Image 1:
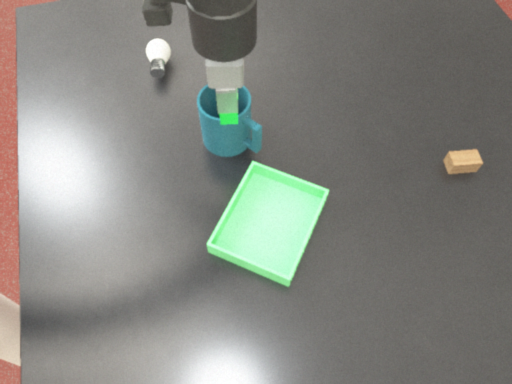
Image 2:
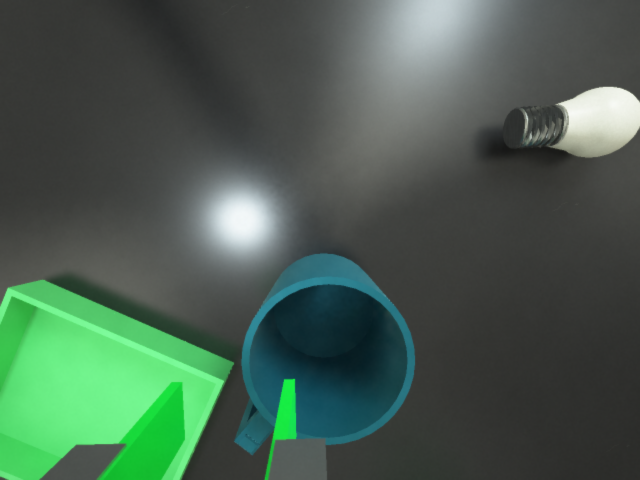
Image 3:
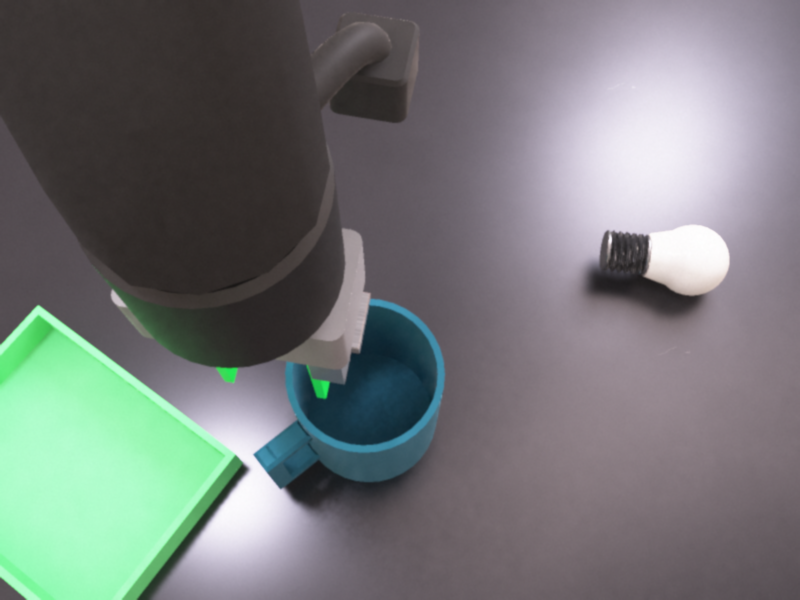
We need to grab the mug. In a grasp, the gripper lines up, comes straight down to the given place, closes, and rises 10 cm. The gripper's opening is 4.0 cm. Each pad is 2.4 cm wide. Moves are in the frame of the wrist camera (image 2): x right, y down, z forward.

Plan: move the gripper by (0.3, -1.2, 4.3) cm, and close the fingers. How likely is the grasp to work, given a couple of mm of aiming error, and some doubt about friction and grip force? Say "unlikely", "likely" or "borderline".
likely

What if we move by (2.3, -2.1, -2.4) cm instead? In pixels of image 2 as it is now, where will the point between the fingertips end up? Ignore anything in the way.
(286, 382)

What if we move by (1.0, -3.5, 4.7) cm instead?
(276, 299)

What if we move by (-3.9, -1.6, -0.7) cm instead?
(126, 375)

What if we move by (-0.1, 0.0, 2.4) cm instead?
(246, 382)

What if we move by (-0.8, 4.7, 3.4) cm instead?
(237, 466)

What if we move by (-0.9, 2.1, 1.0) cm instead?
(220, 447)
